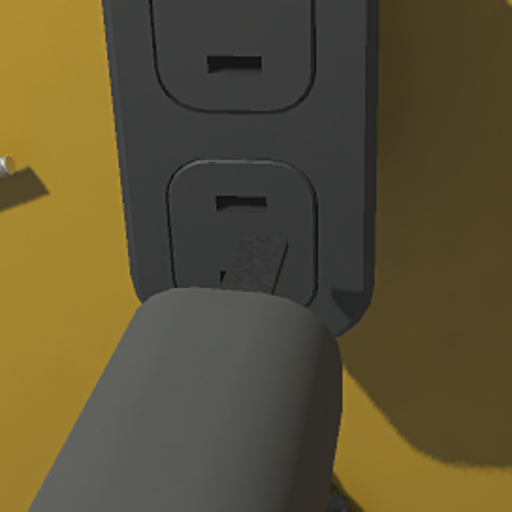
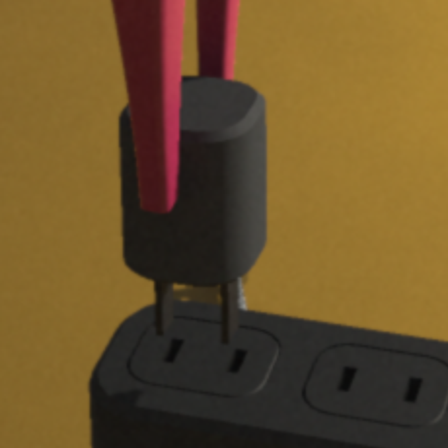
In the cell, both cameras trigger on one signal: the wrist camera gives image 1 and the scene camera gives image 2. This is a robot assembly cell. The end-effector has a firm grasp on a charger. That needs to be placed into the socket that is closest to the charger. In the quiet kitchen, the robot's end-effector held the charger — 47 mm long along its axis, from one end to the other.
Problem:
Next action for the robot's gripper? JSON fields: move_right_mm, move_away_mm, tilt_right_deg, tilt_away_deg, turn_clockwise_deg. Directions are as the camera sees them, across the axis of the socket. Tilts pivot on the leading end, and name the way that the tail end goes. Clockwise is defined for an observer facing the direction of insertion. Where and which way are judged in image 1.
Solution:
{"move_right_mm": -4.6, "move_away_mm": 1.3, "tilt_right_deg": 4, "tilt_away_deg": -3, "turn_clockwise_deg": 0}
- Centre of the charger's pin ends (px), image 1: (267,278)
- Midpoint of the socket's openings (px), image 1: (243,242)
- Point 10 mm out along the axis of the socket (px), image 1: (231,283)
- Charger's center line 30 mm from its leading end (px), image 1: (205,464)
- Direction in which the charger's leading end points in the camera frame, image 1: [0.14, -0.37, 0.92]
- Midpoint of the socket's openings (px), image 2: (204,355)
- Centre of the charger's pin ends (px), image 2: (197,332)
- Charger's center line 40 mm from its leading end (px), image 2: (193,139)
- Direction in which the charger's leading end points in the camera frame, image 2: [-0.02, 0.94, 0.34]
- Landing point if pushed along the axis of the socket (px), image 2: (197,370)
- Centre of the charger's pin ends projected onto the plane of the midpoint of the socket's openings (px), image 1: (275,242)
